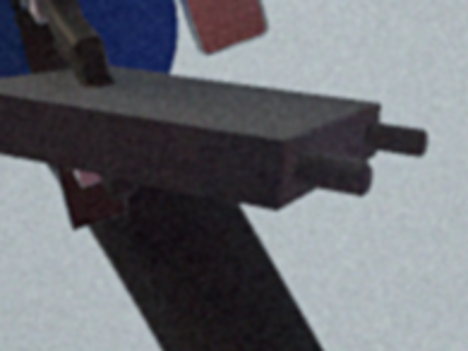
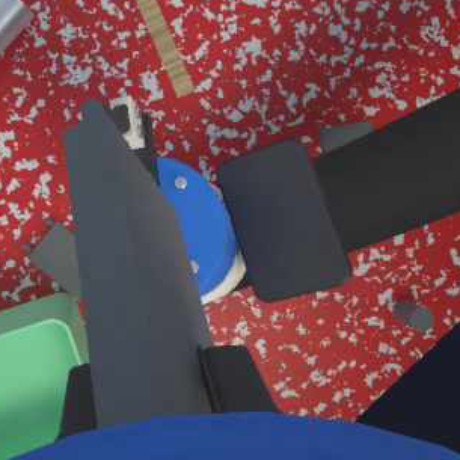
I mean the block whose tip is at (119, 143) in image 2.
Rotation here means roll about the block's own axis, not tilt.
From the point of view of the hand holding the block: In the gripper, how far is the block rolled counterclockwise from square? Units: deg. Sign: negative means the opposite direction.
19
